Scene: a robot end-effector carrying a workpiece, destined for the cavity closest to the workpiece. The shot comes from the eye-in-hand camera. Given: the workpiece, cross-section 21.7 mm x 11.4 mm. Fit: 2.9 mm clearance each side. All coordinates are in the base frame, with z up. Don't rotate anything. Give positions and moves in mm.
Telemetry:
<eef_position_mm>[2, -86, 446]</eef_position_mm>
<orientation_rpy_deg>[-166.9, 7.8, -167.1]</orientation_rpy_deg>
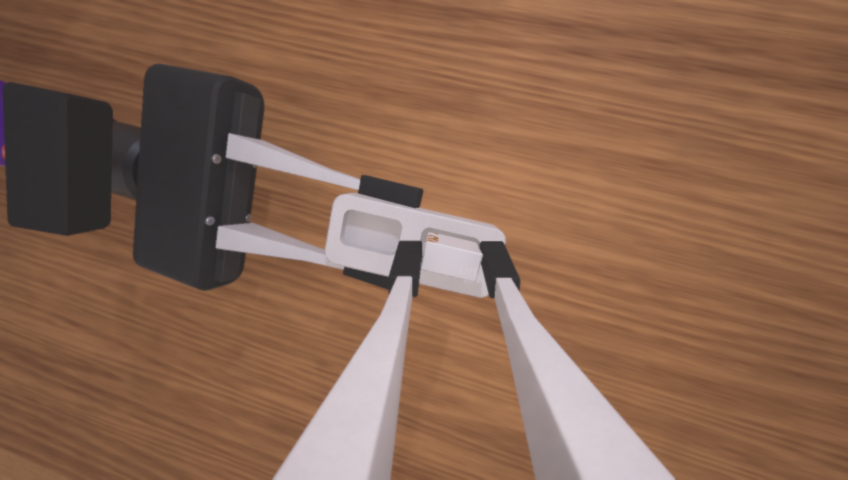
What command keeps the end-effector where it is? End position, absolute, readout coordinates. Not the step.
[2, -86, 446]
